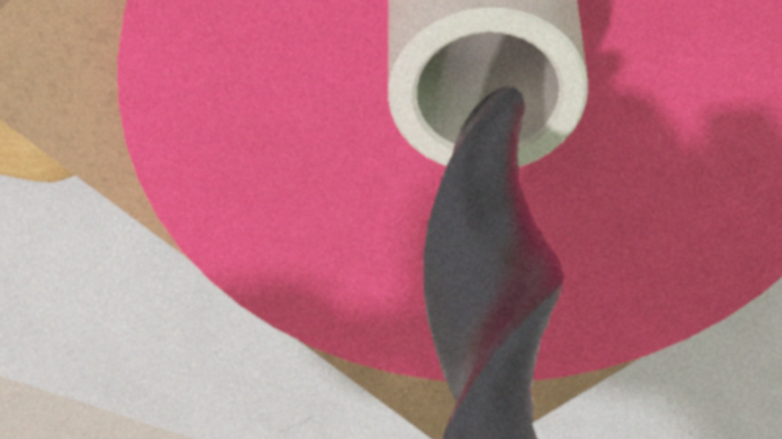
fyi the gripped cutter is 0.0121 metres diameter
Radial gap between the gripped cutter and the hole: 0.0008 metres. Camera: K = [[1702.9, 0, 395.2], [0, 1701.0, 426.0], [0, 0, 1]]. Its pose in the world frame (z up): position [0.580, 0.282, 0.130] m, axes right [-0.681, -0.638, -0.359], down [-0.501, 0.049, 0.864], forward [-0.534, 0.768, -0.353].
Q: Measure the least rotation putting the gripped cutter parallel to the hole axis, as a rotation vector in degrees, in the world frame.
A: [1, 0, 0]
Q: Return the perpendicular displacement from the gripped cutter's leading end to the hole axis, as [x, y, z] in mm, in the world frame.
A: [-0.3, -0.1, 0.0]
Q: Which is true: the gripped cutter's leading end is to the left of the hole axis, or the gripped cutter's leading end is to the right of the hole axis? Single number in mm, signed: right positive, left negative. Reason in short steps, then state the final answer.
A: Leading end at (487, 136), hole at (487, 95)
Gap along the axis ≈ 6.6 mm
Pushed straight in, it lands at (485, 94)
Its miss has a component of 2.6 px left
Scale that way ≈ 10.48 px/mm
Offset = 2.6 / 10.48 = 0.2 mm
=> -0.2
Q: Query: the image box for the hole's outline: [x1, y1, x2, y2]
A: [417, 35, 559, 152]
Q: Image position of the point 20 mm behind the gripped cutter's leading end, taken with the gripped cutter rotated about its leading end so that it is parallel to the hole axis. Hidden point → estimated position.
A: (496, 280)
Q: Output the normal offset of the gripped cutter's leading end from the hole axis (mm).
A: 0.3
